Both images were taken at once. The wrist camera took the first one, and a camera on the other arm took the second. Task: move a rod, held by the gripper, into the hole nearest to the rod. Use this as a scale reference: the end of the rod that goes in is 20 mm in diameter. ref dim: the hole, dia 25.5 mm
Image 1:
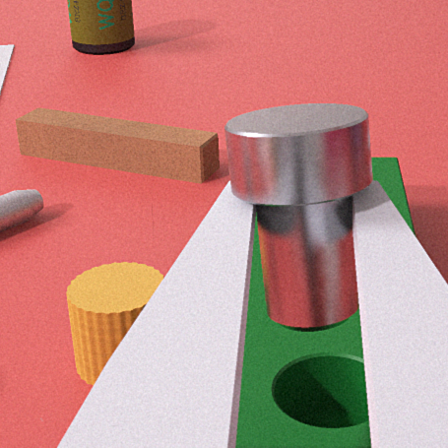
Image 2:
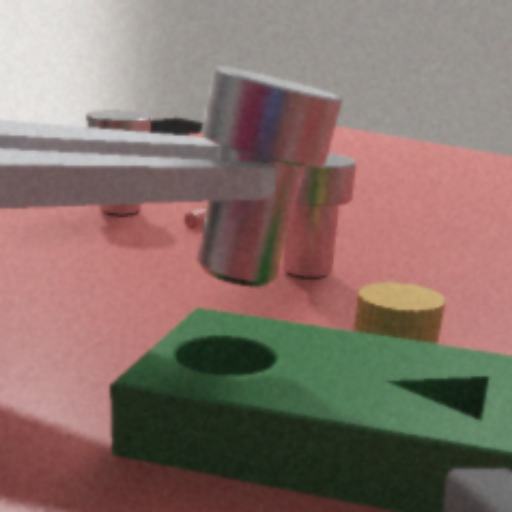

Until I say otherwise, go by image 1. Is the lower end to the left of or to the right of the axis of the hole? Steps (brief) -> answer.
Lower end at (313, 315), hole at (331, 387)
Gap along the axis ≈ 19.1 mm
Pushed straight in, it lands at (313, 386)
Its miss has a component of 17.8 px to the left
Scale that way ≈ 4.46 px/mm
Offset = 17.8 / 4.46 = 4.0 mm
=> left
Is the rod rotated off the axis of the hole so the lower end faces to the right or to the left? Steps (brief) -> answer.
Lower end at (313, 315)
30 mm back along its center line: (301, 181)
If it were straight, that would be at (314, 188)
The difference has a component of 13.2 px to the left
At about 4.92 px/mm, that's 13.2 / 4.92 = 2.7 mm
Its upper end leans asin(2.7 / 30) = 5° that way, so its lower end points to the right
=> right
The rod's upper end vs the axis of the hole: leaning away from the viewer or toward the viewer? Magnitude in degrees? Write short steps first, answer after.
If it were straight, the rod would be seen about 57° from end-on
It's seen about 65° from end-on
Its upper end leans 65 - 57 = 8° away from the viewer, so its lower end points toward the viewer
=> 8° away
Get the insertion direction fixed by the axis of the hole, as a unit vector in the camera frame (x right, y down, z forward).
[0.00, 0.91, 0.42]
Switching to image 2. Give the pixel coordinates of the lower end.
(235, 275)
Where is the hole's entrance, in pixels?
(225, 354)
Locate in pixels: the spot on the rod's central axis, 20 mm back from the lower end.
(253, 191)
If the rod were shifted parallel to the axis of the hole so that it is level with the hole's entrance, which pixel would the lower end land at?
(231, 349)
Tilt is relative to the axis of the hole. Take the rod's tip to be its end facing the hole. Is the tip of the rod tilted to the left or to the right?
The tip is tilted to the left.
